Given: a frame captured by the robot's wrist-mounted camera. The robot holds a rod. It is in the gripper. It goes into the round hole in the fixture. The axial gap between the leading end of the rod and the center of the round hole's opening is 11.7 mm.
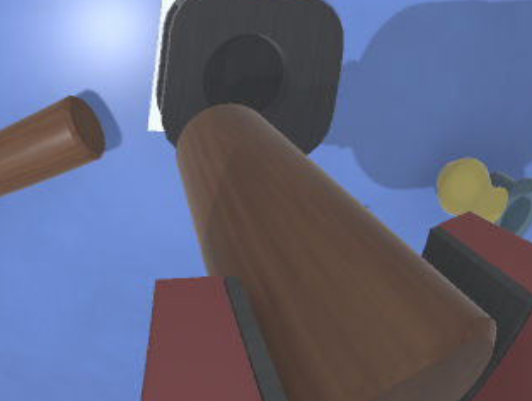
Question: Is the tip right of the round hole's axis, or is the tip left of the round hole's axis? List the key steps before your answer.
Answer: Tip at (223, 149), round hole at (248, 79)
Gap along the axis ≈ 11.7 mm
Pushed straight in, it lands at (215, 135)
Its miss has a component of 29.9 px left
Scale that way ≈ 3.03 px/mm
Offset = 29.9 / 3.03 = 9.9 mm
Answer: left
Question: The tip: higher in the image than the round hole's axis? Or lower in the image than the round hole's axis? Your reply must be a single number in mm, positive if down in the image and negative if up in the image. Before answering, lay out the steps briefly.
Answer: Tip at (223, 149), round hole at (248, 79)
Gap along the axis ≈ 11.7 mm
Pushed straight in, it lands at (215, 135)
Its miss has a component of 54.7 px down in the image
Scale that way ≈ 3.02 px/mm
Offset = 54.7 / 3.02 = 18.1 mm
Answer: +18.1
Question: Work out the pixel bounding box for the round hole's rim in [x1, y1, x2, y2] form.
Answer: [202, 33, 290, 123]
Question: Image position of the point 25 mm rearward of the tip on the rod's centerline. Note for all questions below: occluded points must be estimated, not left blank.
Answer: (247, 187)
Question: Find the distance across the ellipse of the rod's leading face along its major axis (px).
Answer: 87
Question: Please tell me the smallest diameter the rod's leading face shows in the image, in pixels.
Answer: 76
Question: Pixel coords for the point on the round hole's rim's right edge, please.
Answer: (290, 77)
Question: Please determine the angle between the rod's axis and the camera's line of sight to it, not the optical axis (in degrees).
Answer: 26
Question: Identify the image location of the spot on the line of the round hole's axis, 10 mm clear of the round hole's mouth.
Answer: (258, 86)
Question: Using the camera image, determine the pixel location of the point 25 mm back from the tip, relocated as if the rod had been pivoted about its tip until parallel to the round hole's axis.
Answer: (247, 187)
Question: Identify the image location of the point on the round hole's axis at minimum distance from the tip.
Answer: (259, 87)
